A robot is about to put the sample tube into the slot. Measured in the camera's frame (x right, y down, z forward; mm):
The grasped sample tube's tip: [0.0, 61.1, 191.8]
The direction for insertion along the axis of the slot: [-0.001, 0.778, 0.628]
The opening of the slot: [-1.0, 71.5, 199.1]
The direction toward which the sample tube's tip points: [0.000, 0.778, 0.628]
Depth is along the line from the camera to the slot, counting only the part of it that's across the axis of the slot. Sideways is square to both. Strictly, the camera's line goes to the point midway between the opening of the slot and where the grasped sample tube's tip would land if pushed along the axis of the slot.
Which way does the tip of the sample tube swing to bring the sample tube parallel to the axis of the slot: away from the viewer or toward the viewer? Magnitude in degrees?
0°
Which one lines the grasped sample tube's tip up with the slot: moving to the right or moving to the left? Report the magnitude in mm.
1.0 mm left
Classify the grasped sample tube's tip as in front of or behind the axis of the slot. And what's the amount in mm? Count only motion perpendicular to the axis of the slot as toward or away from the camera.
0.8 mm behind
